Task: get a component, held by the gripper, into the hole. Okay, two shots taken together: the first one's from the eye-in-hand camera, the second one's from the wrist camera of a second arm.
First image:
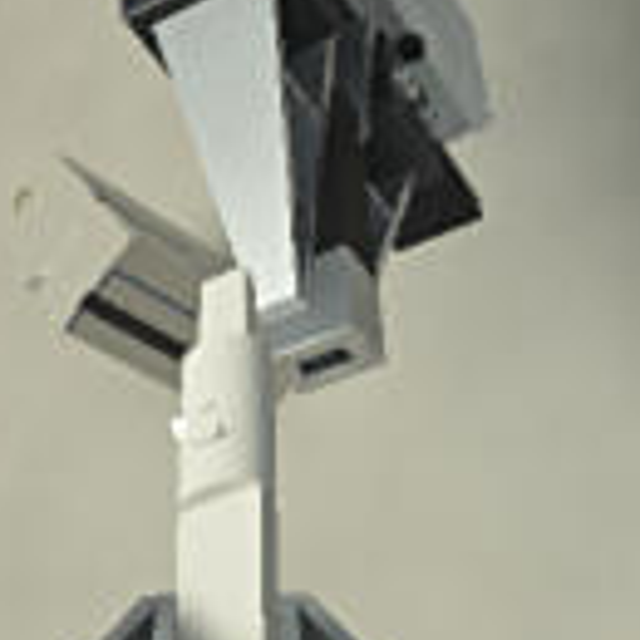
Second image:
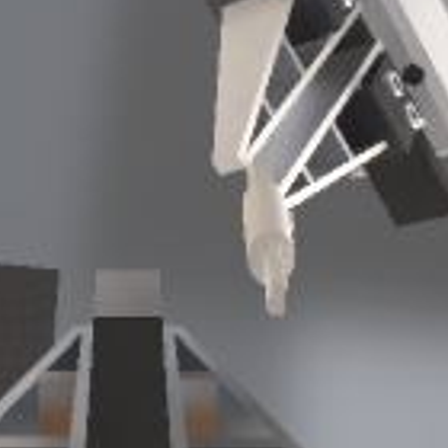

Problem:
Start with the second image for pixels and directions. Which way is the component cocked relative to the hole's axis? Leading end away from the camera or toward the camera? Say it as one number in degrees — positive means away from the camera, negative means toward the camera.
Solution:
1
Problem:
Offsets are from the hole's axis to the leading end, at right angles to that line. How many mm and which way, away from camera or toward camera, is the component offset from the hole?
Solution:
3.7 mm away from the camera.
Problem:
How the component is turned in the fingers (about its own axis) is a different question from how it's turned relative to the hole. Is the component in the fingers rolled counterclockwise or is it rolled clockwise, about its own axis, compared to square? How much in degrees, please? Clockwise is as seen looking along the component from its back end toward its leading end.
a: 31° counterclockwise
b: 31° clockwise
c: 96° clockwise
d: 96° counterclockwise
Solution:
a
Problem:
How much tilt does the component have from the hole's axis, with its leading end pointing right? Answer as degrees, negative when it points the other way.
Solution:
-4
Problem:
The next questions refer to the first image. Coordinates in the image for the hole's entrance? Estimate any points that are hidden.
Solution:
x=325, y=363
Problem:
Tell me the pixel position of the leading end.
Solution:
x=227, y=281
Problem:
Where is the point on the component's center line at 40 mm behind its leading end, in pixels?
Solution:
x=227, y=620
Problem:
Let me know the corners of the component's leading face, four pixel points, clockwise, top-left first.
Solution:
x=199, y=284, x=245, y=264, x=256, y=277, x=210, y=297
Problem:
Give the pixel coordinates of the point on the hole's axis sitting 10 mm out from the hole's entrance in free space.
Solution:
x=330, y=436
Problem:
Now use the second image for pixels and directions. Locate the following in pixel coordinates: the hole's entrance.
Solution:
x=128, y=307
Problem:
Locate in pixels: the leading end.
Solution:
x=277, y=298
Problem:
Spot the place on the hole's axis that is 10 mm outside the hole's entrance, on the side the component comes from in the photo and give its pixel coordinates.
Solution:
x=128, y=270
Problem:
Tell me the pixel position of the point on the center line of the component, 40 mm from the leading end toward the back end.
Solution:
x=259, y=176
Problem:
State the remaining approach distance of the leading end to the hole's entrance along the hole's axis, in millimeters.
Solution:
3.1 mm
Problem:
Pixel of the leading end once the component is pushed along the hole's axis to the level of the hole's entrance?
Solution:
x=280, y=310
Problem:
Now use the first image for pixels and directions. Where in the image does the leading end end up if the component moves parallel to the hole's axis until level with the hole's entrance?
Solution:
x=227, y=258
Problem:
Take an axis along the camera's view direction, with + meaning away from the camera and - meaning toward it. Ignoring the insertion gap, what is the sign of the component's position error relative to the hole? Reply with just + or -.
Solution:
-
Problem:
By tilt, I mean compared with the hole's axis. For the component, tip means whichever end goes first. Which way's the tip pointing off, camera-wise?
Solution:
Away from the camera.
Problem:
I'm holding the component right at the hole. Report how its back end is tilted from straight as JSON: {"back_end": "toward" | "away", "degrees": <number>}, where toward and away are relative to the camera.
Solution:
{"back_end": "toward", "degrees": 5}
